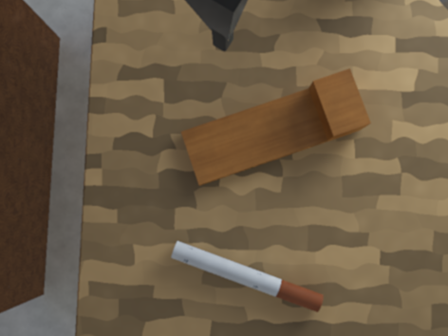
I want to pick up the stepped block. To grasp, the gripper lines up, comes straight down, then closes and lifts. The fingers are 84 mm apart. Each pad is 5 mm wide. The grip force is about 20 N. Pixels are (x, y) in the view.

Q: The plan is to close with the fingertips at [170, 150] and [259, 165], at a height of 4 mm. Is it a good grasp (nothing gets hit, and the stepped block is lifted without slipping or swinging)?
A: No.
